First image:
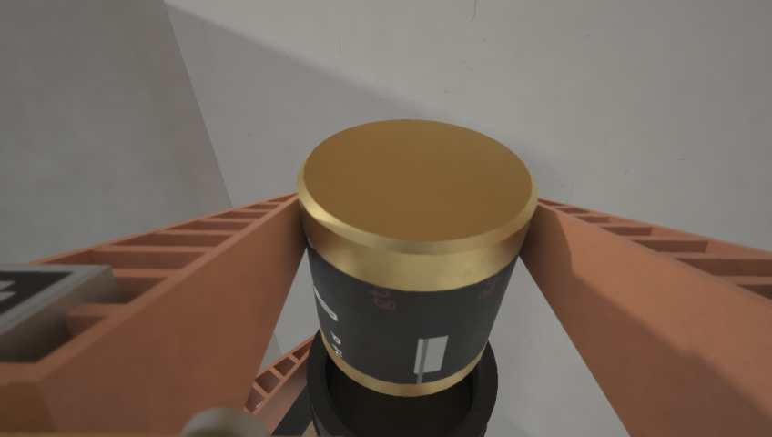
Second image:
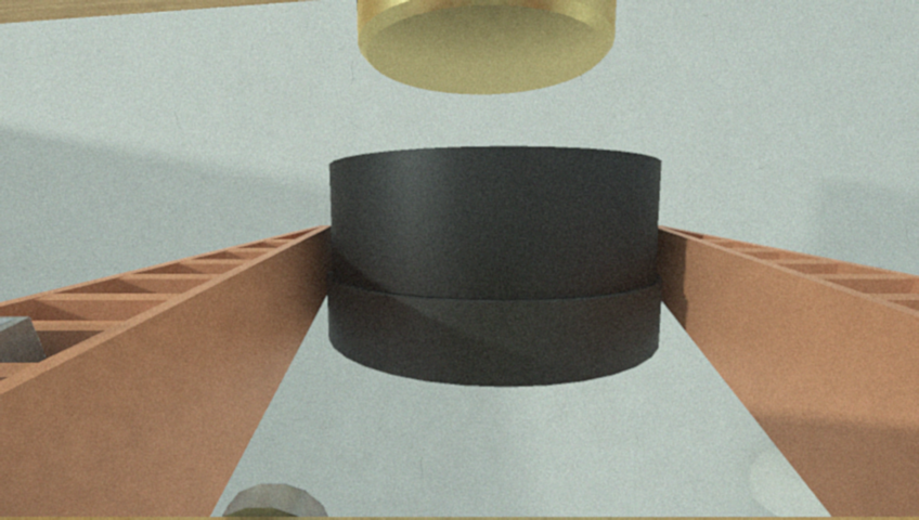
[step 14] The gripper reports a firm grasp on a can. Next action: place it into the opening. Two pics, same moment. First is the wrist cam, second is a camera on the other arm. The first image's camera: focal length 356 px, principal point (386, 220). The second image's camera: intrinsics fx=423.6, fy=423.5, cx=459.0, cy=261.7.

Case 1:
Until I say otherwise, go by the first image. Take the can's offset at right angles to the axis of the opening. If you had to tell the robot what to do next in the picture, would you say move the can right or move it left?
I'd say move it right.
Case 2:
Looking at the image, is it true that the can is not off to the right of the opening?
Yes
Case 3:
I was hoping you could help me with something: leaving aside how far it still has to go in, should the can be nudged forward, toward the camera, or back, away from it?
forward
